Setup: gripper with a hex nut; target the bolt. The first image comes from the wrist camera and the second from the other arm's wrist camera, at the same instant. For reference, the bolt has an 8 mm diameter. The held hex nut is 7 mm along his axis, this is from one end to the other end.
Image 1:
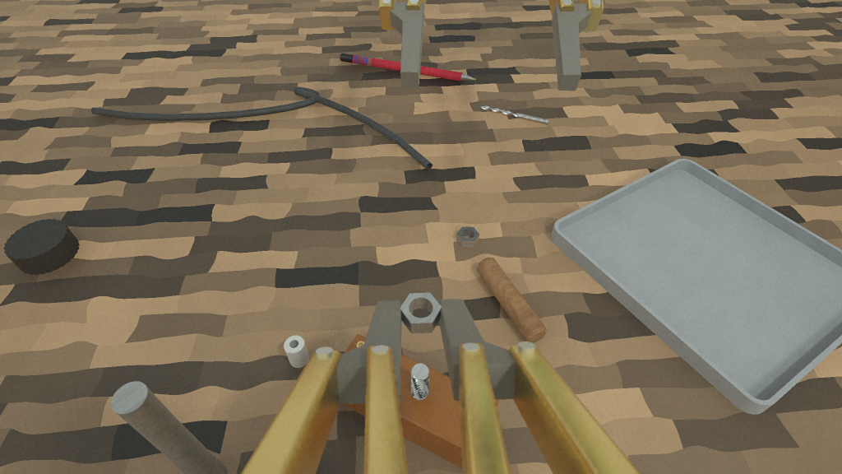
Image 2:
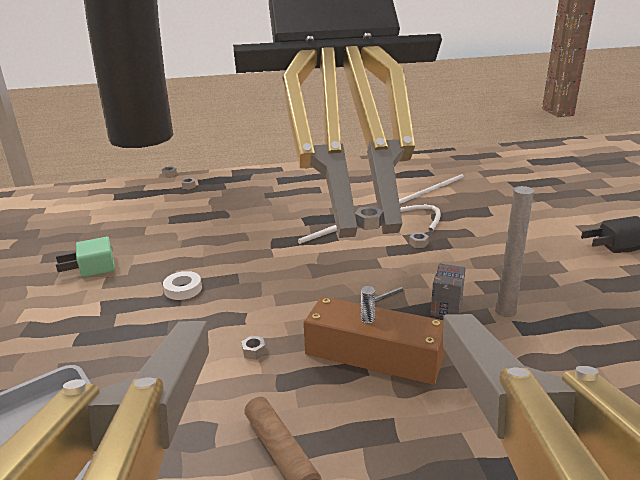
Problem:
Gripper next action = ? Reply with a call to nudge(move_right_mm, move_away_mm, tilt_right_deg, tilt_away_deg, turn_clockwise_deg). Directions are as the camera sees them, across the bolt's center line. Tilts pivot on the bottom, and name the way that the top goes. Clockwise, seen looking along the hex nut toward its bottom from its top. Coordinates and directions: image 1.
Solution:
nudge(0.1, -0.2, 0, 0, 0)
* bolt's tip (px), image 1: (420, 371)
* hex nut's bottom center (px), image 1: (420, 318)
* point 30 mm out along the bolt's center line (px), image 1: (420, 333)
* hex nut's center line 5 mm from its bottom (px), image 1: (420, 310)
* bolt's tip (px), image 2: (368, 289)
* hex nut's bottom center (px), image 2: (369, 223)
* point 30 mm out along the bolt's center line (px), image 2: (368, 241)
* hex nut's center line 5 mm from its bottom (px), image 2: (369, 215)
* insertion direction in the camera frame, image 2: [0.03, 0.88, 0.48]
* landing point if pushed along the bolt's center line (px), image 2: (368, 289)
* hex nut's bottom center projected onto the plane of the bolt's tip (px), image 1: (420, 370)
